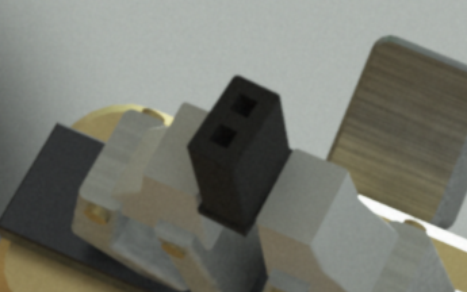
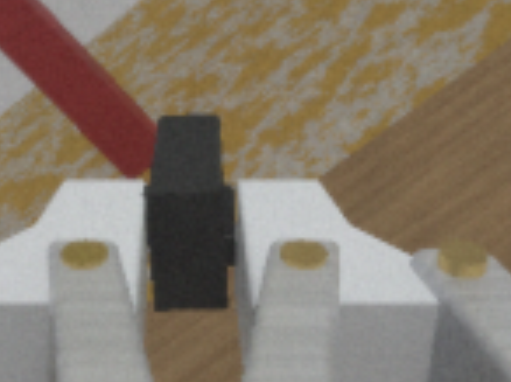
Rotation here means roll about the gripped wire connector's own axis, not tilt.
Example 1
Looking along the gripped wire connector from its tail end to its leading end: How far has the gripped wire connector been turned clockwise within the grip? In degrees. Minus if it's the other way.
-4

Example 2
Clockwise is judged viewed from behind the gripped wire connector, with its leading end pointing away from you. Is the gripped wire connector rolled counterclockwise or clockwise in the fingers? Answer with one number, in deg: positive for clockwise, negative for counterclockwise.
-4
